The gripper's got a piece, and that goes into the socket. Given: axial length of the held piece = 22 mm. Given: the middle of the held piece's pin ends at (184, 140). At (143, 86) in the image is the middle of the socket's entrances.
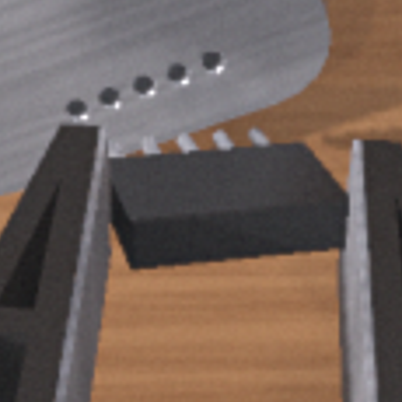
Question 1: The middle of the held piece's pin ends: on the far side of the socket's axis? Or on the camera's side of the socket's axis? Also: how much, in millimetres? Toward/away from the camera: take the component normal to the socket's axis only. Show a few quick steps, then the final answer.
Leading end at (184, 140), socket at (143, 86)
Gap along the axis ≈ 3.4 mm
Pushed straight in, it lands at (184, 120)
Its miss has a component of 32.3 px away from the camera
Scale that way ≈ 8.72 px/mm
Offset = 32.3 / 8.72 = 3.7 mm
Answer: 3.7 mm to the far side
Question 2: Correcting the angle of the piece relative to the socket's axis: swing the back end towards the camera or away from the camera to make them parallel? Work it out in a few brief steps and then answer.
Leading end at (184, 140)
20 mm back along its center line: (236, 225)
If it were straight, that would be at (182, 277)
The difference has a component of 45.5 px towards the camera
At about 9.3 px/mm, that's 45.5 / 9.3 = 4.9 mm
Its back end leans asin(4.9 / 20) = 14° that way, so its leading end points away from the camera
Answer: Away
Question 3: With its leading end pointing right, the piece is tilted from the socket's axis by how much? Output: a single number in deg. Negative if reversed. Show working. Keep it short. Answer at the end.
Leading end at (184, 140)
20 mm back along its center line: (236, 225)
If it were straight, that would be at (182, 277)
The difference has a component of 51.5 px right
At about 12.04 px/mm, that's 51.5 / 12.04 = 4.3 mm
Its back end leans asin(4.3 / 20) = 12° that way, so its leading end points left
Answer: -12
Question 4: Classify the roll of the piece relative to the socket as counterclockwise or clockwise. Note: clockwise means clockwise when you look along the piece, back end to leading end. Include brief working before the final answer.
Across its leading end, its midline runs from (104, 147) to (262, 133)
Matched to the socket, that would run from (112, 177) to (255, 103)
So it's rolled about 24° clockwise
Answer: Clockwise
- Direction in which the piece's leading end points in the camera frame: [-0.22, -0.40, 0.89]
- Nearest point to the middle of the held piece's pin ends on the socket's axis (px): (142, 106)
